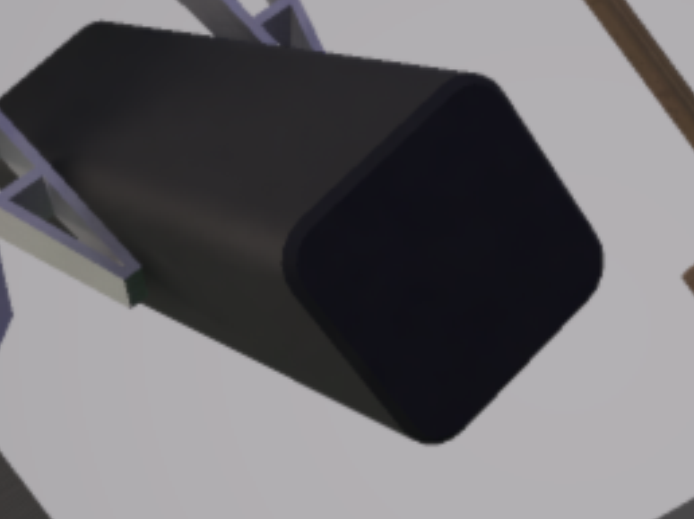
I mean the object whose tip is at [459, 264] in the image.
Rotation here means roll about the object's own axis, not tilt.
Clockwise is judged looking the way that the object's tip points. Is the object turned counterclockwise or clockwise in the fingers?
clockwise

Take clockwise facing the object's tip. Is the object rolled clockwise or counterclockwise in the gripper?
counterclockwise
